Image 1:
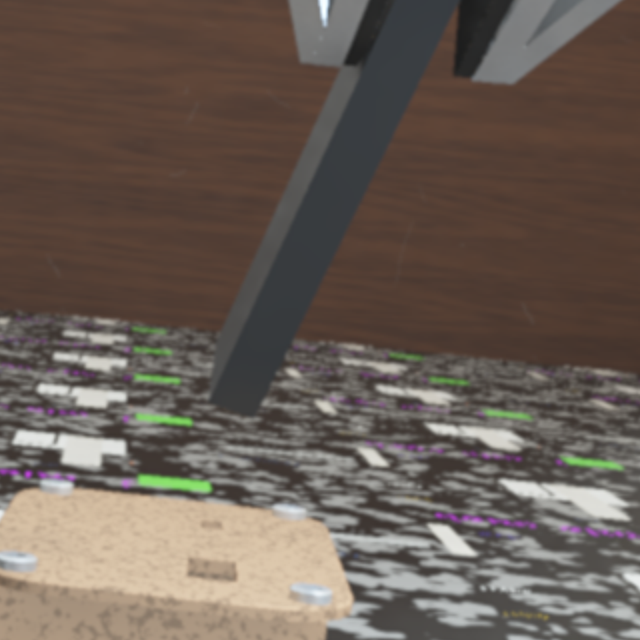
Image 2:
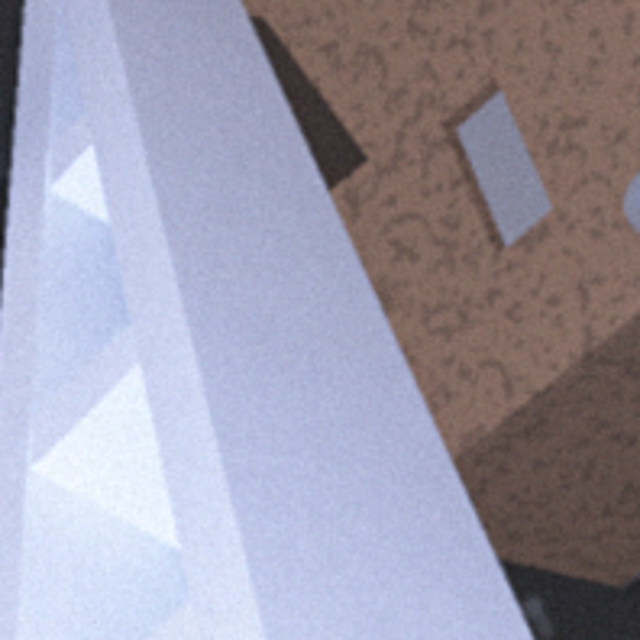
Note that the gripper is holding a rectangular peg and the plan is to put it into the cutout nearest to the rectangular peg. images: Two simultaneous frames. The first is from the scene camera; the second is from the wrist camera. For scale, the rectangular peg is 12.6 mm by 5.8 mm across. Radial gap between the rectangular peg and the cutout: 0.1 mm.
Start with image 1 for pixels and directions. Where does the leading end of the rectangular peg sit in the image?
(233, 382)
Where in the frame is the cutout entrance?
(212, 569)
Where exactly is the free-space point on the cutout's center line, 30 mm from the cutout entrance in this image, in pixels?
(241, 322)
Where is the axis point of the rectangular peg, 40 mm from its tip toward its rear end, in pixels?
(373, 85)
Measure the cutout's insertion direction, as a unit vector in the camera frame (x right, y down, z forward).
[-0.10, 0.97, 0.24]
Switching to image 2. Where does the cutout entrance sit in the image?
(495, 165)
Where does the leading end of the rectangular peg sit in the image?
(286, 113)
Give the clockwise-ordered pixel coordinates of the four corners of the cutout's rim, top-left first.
(441, 124), (494, 76), (552, 208), (496, 256)
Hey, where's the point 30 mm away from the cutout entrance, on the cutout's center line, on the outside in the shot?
(207, 64)
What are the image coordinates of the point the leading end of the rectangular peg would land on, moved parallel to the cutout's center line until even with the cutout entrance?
(504, 188)
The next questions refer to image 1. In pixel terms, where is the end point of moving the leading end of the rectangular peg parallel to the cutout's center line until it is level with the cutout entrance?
(211, 572)
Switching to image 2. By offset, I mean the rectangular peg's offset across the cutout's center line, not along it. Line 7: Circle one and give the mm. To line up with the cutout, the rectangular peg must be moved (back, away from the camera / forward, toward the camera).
Back, away from the camera, 1.6 mm
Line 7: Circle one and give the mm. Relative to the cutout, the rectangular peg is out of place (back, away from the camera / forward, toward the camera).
Forward, toward the camera, 1.6 mm
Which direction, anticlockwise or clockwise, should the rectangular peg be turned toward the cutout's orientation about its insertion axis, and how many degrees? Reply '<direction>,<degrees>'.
clockwise,3
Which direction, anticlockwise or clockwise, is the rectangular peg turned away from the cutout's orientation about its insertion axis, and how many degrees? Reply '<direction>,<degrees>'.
anticlockwise,3
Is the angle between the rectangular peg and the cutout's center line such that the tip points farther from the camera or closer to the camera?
Farther
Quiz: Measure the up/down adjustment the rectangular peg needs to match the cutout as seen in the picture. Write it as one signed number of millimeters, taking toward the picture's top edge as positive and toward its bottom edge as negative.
+1.4 mm
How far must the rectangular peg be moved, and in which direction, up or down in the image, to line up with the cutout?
1.4 mm up
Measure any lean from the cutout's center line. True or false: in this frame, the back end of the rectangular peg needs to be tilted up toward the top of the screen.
True
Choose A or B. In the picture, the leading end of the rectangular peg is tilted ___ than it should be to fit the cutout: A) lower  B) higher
B
